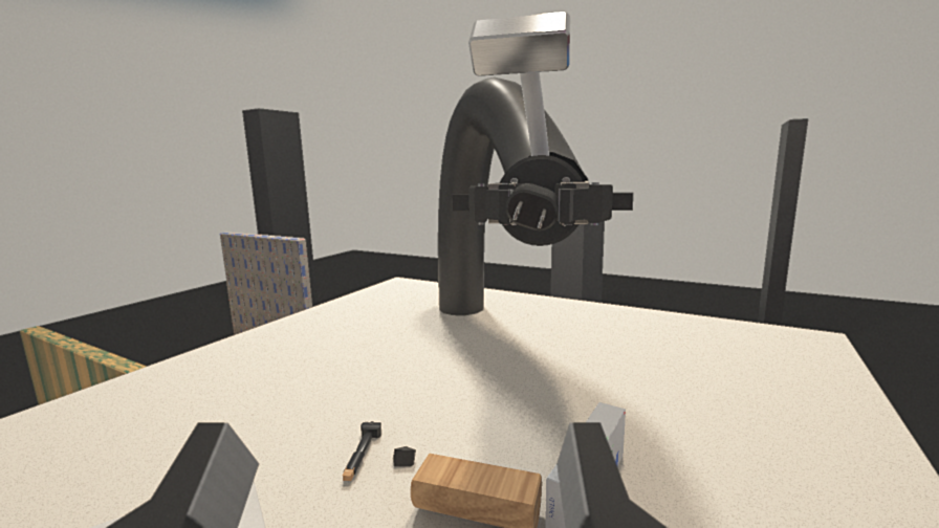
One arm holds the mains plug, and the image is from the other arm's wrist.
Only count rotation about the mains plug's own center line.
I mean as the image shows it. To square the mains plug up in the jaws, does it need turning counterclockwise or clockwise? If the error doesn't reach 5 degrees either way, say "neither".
Counterclockwise
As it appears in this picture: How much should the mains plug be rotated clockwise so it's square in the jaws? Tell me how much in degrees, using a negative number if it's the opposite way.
-18
